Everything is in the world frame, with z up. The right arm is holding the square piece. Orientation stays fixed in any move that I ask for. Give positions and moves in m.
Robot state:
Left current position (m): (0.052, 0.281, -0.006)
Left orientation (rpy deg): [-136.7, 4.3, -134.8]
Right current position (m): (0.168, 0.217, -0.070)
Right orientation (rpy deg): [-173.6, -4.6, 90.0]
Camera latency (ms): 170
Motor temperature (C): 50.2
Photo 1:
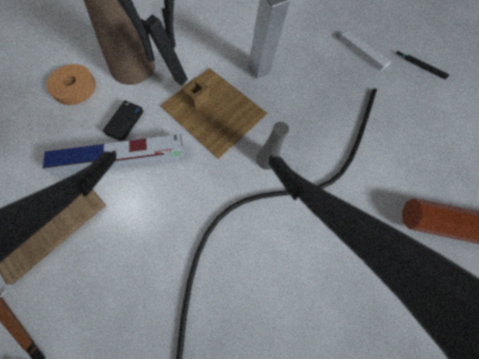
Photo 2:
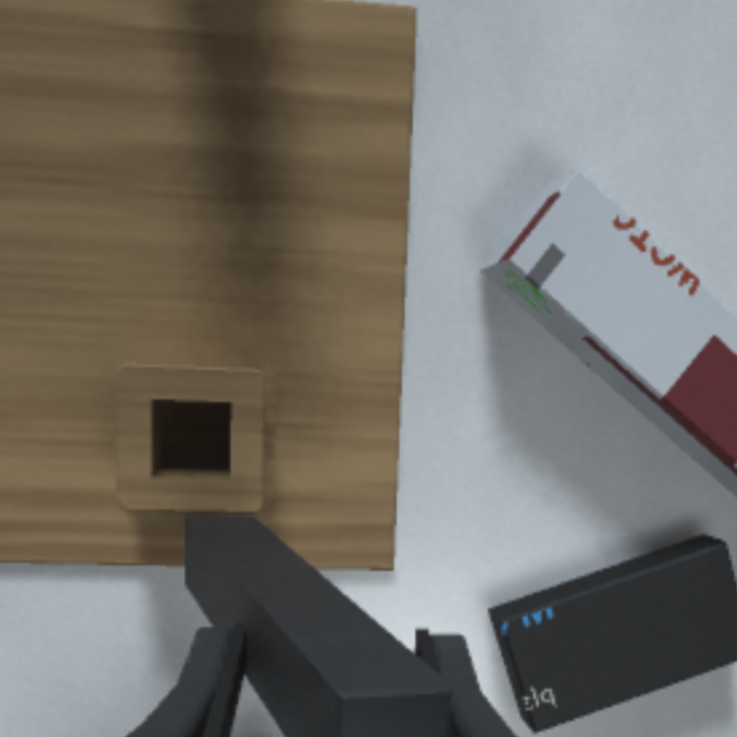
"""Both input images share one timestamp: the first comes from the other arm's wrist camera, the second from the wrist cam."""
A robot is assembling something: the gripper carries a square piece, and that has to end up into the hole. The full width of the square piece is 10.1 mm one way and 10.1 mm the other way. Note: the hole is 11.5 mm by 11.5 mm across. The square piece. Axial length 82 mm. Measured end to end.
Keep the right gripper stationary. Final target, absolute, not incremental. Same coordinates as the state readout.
(0.168, 0.217, -0.070)
